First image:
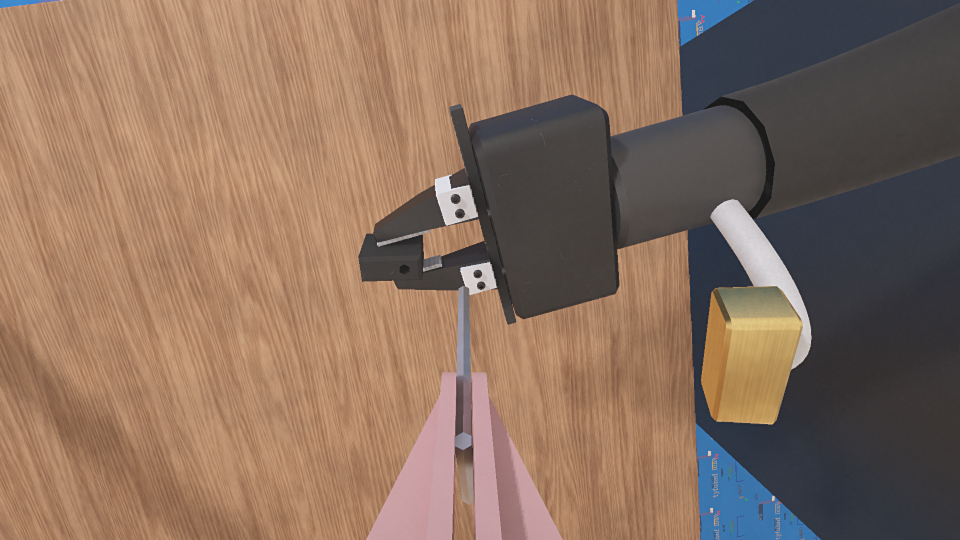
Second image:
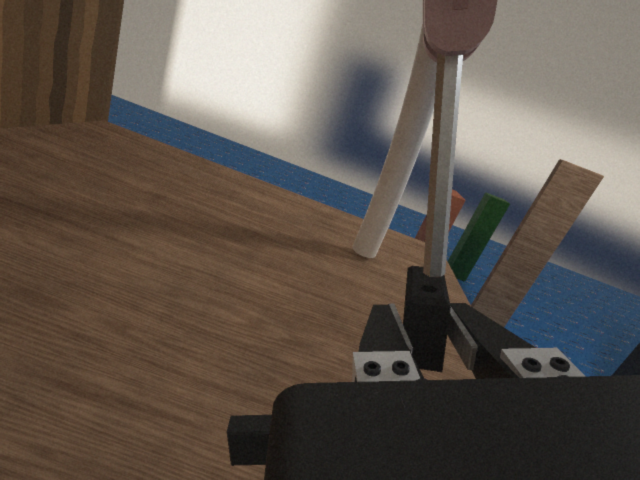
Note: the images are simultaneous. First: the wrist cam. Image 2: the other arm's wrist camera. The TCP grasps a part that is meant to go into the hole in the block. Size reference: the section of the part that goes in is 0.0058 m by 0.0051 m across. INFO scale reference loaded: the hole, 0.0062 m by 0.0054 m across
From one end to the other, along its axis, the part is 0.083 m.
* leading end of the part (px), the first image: [464, 290]
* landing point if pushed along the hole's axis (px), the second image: [427, 332]
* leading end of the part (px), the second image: [434, 274]
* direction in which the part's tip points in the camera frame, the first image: [-0.03, -0.53, 0.85]
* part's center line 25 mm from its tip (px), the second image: [440, 183]
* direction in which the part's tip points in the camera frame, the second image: [0.01, 0.97, 0.25]
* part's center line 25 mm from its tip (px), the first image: [464, 325]

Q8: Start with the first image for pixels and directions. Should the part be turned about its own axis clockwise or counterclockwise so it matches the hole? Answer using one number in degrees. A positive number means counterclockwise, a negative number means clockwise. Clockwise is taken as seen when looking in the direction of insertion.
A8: -4
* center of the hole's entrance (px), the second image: [428, 288]
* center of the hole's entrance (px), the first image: [404, 269]

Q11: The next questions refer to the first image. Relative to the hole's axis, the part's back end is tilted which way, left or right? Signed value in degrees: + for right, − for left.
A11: -3

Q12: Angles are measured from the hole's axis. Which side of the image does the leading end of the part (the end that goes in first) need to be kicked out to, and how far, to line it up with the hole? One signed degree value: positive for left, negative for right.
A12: 3°

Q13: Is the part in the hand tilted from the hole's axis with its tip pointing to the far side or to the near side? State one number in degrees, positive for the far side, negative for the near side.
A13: -2
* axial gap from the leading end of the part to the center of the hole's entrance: 19 mm

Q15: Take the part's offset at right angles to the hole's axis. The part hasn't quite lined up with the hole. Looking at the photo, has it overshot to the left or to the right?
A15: It has overshot to the right.

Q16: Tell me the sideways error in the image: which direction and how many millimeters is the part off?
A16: Right, 29 mm
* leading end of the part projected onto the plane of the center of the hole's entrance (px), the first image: [461, 270]
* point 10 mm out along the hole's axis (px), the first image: [402, 280]

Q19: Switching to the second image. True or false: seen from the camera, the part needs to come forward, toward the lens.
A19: False
